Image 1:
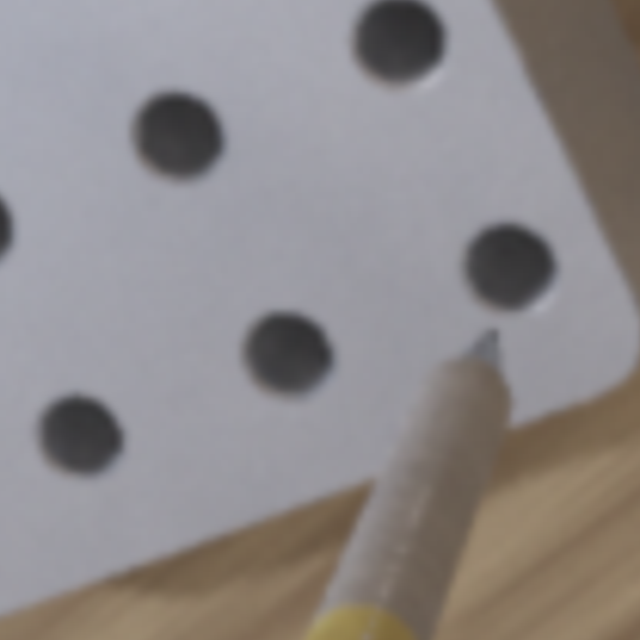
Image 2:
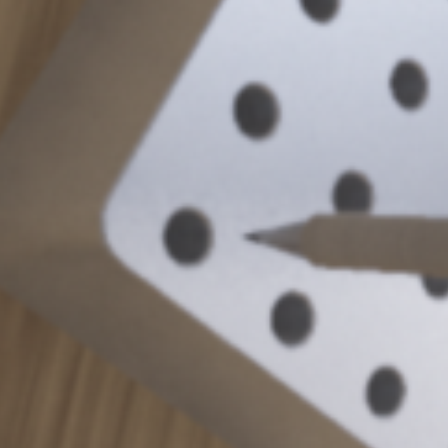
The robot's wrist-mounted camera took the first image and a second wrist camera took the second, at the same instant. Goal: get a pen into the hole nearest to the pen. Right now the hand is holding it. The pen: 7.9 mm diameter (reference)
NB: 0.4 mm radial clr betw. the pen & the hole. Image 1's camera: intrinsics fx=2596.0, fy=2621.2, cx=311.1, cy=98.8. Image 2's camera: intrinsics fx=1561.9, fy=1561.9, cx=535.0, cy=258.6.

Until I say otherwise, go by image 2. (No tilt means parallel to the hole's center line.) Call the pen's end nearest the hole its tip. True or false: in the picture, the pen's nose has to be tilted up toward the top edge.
False

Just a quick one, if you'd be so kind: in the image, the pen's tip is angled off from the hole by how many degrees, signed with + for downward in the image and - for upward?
-2.9°
